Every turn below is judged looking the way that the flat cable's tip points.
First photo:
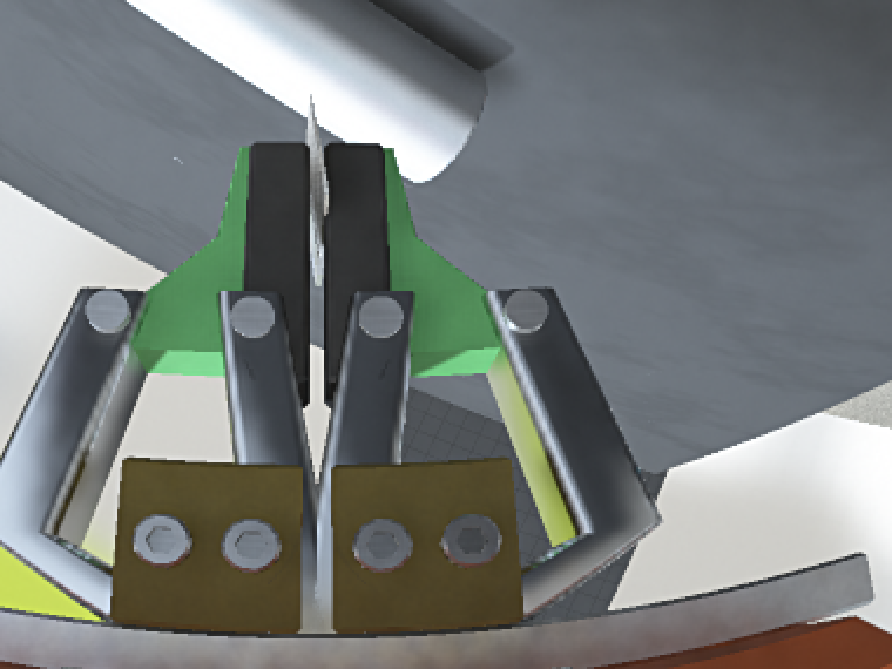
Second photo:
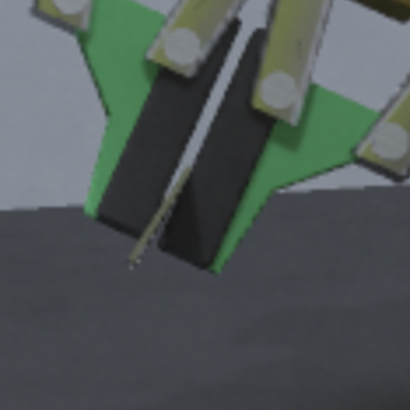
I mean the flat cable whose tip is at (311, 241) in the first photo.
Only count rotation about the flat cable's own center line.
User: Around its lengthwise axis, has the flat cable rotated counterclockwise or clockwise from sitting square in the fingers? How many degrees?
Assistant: 8° counterclockwise
